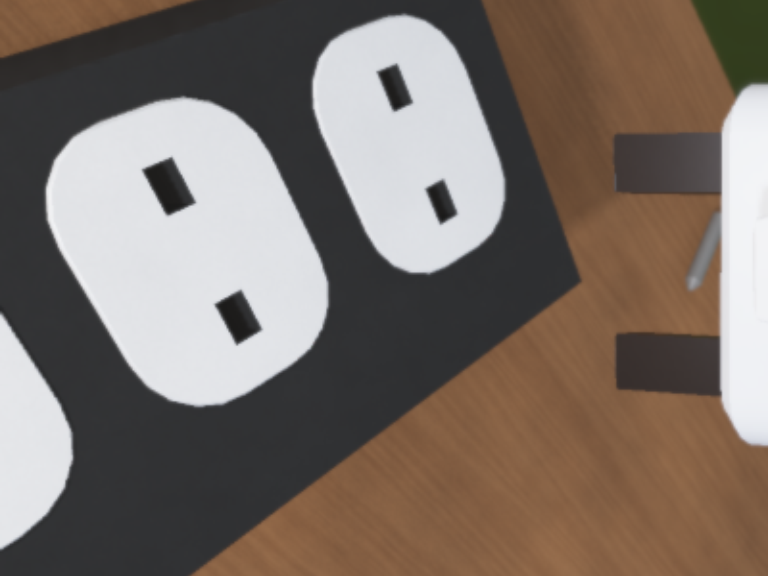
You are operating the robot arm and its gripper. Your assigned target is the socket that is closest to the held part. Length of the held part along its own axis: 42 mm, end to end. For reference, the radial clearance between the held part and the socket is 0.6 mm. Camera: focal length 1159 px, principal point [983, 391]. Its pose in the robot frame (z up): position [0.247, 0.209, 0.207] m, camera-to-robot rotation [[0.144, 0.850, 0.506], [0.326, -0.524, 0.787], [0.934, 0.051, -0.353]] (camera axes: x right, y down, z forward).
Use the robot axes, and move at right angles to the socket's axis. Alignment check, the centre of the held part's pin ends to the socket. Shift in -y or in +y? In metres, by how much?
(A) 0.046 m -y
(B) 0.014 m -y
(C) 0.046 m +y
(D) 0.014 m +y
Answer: D
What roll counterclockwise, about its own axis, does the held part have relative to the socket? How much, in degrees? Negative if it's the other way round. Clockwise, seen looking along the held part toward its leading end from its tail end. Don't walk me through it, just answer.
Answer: -26.3
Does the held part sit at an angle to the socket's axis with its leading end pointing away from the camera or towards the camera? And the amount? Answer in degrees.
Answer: 1.0° towards
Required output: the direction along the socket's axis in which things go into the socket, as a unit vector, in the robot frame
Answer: [0.00, 0.00, -1.00]
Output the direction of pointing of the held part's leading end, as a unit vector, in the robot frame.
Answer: [-0.02, -0.01, -1.00]
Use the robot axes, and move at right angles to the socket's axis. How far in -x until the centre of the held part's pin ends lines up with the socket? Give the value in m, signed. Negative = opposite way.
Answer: -0.007
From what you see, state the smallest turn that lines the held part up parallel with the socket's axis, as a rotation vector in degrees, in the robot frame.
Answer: [1, -1, 0]
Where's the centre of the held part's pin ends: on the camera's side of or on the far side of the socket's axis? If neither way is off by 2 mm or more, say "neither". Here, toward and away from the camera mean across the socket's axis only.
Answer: camera's side
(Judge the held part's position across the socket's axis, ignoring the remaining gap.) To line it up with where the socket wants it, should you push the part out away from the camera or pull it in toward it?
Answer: Push out
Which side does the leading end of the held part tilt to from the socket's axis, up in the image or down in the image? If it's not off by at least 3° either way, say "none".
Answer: none
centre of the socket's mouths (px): [205, 254]
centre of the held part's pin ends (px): [623, 263]
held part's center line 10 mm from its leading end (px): [698, 265]
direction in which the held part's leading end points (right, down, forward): [-0.94, -0.06, 0.34]
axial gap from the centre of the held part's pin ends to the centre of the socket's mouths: 0.090 m
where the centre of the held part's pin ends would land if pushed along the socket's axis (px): [95, 255]
